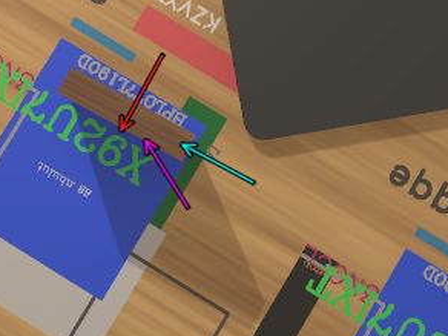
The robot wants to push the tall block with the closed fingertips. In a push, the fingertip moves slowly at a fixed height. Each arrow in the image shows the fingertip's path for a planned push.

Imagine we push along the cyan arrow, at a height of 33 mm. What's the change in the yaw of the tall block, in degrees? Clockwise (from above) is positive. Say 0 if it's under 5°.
0
